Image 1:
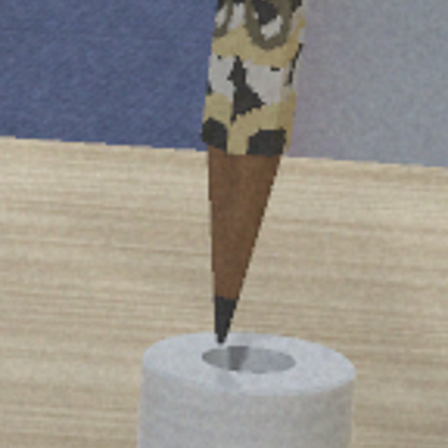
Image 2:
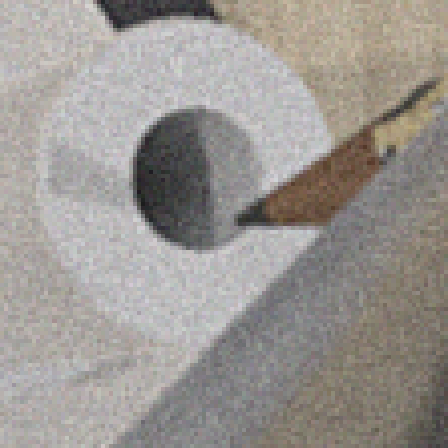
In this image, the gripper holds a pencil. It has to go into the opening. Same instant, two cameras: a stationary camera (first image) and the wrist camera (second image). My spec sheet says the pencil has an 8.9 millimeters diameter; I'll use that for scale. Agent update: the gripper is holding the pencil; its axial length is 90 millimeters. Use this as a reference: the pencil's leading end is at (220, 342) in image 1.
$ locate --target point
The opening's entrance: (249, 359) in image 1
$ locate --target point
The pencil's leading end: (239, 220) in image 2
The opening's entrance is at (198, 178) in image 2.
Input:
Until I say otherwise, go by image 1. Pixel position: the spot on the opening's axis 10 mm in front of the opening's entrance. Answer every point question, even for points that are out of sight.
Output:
(254, 259)
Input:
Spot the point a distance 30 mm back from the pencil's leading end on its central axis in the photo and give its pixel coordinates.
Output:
(257, 47)
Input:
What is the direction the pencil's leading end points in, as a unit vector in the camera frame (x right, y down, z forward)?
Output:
[-0.12, 0.99, 0.07]
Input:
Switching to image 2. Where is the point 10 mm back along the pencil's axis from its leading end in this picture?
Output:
(329, 192)
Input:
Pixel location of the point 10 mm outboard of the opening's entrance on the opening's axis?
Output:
(275, 158)
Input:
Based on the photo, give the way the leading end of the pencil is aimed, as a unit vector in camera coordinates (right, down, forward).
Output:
[-0.68, 0.26, 0.68]
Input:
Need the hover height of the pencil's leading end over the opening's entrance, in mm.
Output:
2 mm
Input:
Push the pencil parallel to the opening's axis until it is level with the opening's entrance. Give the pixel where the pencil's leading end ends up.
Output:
(224, 223)
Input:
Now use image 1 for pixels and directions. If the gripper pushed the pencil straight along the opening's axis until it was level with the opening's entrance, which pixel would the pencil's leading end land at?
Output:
(219, 362)
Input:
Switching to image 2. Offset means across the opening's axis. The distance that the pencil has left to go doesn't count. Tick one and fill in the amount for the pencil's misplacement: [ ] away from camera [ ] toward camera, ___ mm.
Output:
Away from camera, 1 mm
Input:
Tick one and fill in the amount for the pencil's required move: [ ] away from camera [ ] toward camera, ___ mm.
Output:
Toward camera, 1 mm
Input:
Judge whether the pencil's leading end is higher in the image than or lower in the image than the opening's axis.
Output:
Lower
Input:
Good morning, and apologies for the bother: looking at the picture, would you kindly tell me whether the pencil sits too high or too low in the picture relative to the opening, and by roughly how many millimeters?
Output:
Too low, by 3 mm
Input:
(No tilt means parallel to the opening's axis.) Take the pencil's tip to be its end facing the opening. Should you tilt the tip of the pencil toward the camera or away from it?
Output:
away
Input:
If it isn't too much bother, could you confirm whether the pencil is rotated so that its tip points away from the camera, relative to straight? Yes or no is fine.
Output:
No
